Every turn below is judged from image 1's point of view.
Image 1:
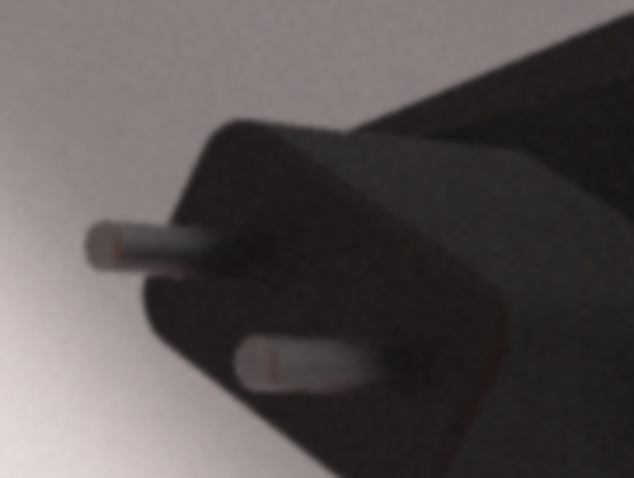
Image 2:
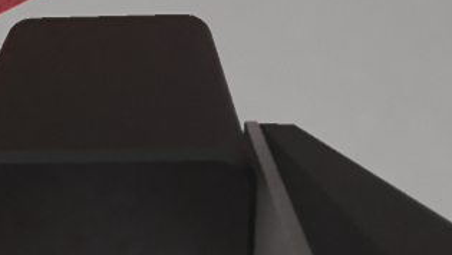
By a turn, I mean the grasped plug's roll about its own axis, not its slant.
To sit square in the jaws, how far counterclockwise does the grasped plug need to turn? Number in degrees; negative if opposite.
+4
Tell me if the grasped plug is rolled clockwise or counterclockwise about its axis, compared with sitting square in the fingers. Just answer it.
clockwise
